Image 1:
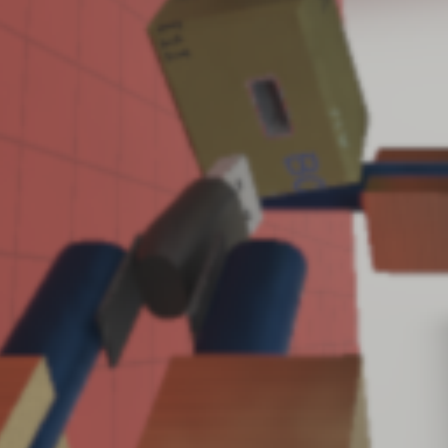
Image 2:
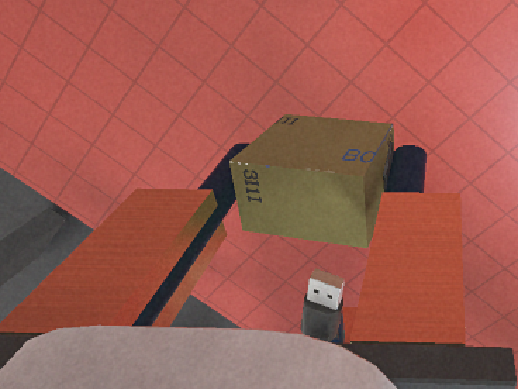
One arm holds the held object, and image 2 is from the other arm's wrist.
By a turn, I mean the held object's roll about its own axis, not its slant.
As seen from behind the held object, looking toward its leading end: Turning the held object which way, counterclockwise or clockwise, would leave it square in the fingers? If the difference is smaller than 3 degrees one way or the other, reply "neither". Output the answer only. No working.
clockwise
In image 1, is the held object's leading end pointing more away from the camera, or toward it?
away
